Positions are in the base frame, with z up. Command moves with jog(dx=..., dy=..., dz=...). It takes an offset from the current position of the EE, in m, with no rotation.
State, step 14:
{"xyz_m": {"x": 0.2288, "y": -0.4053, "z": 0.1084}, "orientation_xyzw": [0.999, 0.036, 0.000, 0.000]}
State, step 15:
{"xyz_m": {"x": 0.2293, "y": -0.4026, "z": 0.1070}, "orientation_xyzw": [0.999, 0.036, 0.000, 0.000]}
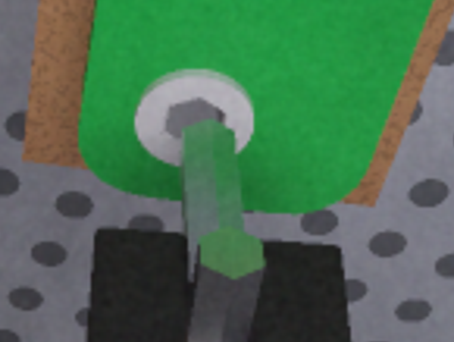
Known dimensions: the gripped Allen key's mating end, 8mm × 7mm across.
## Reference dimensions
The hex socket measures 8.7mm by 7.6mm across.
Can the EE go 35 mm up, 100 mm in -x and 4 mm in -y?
jog(dx=-0.1000, dy=-0.0040, dz=0.0350)

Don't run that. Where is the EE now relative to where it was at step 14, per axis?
{"x": 0.0005, "y": 0.0027, "z": -0.0014}

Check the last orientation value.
[0.999, 0.036, 0.000, 0.000]
